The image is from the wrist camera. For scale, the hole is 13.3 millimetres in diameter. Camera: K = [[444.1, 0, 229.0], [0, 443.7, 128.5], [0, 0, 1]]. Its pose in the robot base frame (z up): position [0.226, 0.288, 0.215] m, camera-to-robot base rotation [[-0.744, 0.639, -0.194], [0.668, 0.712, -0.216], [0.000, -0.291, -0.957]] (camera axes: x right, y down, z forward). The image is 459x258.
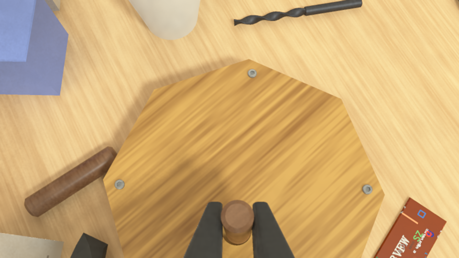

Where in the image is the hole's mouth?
(236,229)
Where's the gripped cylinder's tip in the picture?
(238,231)
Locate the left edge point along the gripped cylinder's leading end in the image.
(228,231)
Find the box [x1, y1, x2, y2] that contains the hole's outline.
[221, 214, 251, 245]
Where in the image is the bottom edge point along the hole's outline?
(236,245)
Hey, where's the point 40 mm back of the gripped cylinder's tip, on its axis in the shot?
(237,218)
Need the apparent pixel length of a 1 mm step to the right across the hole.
2.3
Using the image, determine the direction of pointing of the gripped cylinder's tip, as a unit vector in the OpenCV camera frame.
[0.02, 0.32, 0.95]
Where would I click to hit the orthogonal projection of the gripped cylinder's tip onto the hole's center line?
(236,228)
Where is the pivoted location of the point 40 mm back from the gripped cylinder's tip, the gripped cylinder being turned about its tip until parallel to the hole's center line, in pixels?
(240,222)
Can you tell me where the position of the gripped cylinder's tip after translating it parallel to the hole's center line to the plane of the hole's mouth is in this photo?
(237,231)
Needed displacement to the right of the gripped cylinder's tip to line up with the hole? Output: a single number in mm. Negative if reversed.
-0.6
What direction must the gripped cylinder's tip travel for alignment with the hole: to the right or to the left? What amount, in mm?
Left, 0.6 mm
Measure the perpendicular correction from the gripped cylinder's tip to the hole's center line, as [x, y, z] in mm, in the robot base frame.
[-0.2, -1.1, 0.0]
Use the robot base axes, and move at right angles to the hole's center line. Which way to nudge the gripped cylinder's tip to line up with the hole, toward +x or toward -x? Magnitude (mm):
-x, 0.2 mm
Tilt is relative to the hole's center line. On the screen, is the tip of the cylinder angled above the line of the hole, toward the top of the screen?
No
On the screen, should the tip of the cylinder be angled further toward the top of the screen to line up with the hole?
Yes
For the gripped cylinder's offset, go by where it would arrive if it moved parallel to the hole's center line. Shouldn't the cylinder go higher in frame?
Yes
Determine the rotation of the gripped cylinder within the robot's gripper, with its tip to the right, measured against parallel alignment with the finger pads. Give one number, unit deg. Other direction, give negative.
1
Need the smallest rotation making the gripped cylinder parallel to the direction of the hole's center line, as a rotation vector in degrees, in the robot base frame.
[-2, 0, 0]
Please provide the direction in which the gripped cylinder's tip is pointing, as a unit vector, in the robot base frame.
[0.00, 0.04, -1.00]
